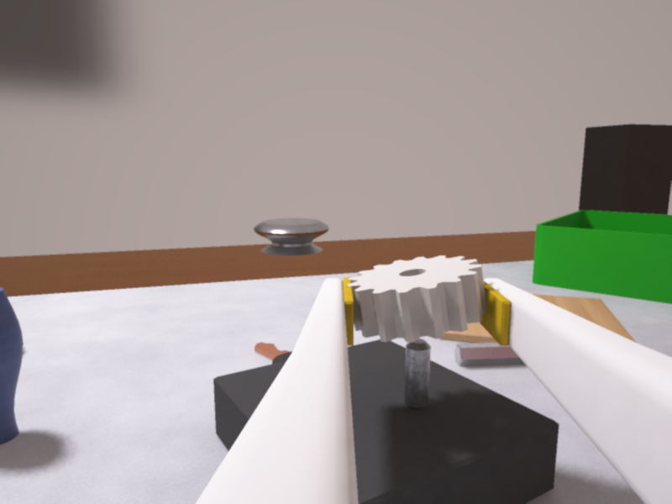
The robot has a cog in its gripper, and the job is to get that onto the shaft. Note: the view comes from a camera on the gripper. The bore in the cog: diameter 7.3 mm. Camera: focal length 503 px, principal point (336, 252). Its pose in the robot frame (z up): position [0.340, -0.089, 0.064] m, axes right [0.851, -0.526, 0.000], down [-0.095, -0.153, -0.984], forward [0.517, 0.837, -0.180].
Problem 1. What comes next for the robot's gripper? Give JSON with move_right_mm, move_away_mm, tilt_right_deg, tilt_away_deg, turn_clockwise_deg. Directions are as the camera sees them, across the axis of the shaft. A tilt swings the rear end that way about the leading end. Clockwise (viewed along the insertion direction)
{"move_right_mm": 0.0, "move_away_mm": 0.0, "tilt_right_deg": 10, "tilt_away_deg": 2, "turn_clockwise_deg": 0}
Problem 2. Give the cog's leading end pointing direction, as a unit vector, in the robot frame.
[0.15, -0.09, -0.99]
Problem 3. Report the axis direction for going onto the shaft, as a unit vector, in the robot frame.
[0.00, 0.00, -1.00]
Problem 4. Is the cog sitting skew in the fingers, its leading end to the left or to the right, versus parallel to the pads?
right
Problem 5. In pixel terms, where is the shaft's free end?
(418, 340)
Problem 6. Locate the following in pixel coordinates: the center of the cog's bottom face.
(419, 316)
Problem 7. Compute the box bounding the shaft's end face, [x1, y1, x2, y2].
[411, 338, 425, 343]
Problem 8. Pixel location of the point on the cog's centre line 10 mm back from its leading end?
(413, 281)
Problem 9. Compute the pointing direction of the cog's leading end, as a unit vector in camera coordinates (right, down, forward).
[0.17, 0.97, 0.18]
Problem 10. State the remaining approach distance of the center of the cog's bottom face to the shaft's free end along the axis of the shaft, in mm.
7 mm
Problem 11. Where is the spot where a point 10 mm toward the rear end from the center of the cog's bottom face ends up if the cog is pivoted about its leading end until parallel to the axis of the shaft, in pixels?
(420, 280)
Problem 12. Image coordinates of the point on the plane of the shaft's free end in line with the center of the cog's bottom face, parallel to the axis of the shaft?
(418, 340)
